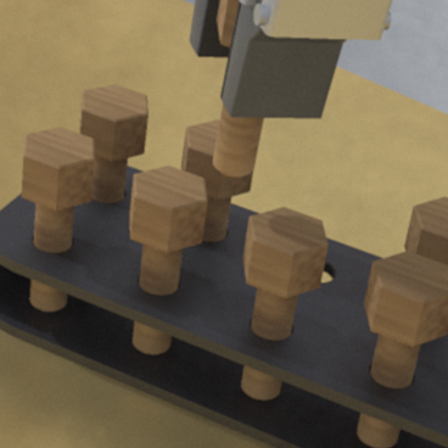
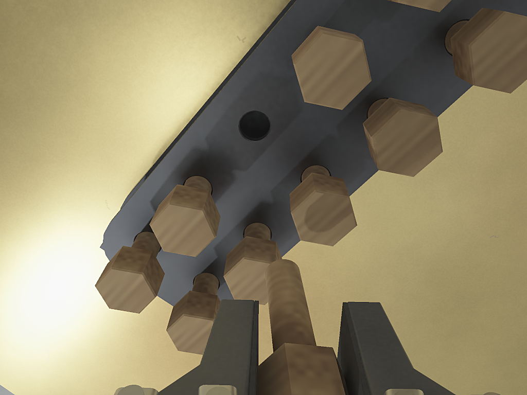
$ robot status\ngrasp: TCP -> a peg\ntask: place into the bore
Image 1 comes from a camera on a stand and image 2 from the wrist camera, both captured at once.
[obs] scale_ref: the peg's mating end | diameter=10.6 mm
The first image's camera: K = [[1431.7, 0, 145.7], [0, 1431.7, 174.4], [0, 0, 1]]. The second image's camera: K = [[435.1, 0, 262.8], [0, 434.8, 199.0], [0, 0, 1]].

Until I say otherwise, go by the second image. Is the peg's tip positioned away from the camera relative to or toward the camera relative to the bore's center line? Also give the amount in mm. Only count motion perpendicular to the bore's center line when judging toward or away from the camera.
32.2 mm away

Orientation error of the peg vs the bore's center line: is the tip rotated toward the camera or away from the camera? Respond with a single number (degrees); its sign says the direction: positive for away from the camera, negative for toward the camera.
0

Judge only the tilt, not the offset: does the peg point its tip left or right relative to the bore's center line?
left

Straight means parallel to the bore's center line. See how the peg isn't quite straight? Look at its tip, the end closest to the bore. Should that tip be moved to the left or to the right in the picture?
Right

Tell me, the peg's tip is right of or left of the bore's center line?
right

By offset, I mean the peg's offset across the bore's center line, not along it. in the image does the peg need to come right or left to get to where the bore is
left
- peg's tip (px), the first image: [232, 167]
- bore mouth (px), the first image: [315, 269]
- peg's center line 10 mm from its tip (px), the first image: [238, 135]
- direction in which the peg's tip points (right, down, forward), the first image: [-0.11, 0.80, 0.59]
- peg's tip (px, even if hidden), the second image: [282, 271]
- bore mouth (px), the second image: [254, 126]
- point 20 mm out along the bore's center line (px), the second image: [252, 146]
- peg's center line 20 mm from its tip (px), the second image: [289, 316]
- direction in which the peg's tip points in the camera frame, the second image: [-0.06, -0.46, 0.89]
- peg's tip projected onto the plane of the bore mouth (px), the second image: [280, 207]
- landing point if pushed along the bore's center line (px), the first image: [213, 298]
